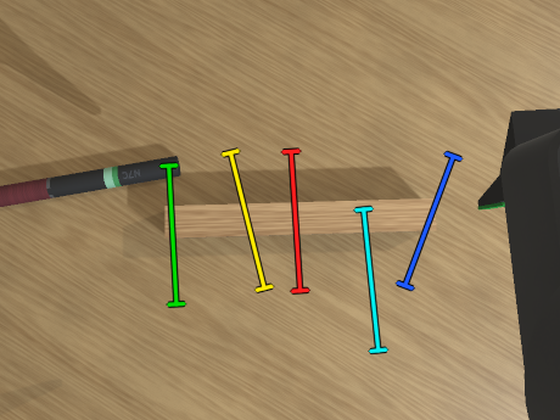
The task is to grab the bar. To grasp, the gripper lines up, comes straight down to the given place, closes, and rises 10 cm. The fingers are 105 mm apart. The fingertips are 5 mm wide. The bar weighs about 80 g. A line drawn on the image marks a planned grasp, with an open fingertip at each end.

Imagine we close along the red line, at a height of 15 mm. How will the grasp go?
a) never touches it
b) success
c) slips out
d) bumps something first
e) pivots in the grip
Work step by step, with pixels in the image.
Open fingertips: (291, 151) and (300, 290)
Way in: clear.
The fingers overlap it by 14 mm from their tips.
Width at the pads: 23 mm
Once gripped, the pads press on it head-on.
Weight: about 80 g
Center of mass: (299, 219), 3 mm horizontally from the middle of where it's gripped
The pads can hold that.
Answer: b
